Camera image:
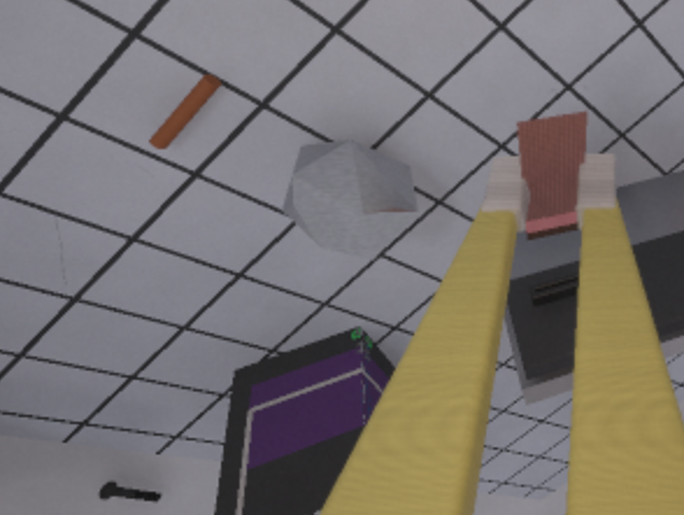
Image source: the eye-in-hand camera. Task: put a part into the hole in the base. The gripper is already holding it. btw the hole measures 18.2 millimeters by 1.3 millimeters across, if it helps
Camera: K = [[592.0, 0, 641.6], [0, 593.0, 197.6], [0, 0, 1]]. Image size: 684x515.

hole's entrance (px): [562, 282]
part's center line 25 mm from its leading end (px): [553, 183]
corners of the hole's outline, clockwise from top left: [535, 288], [587, 273], [589, 276], [536, 291]
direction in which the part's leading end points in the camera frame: [-0.11, 0.60, 0.79]
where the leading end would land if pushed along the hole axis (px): [563, 282]

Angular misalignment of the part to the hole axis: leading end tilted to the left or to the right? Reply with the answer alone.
left

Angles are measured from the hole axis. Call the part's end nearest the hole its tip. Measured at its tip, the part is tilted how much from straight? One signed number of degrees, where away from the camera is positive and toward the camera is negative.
+10°

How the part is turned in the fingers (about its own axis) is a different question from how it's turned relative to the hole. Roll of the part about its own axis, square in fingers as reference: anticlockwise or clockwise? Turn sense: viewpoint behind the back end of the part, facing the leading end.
anticlockwise

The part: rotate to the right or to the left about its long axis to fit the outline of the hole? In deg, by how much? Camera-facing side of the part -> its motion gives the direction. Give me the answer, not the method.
1° right

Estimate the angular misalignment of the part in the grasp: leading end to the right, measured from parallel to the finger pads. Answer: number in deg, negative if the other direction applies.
-6
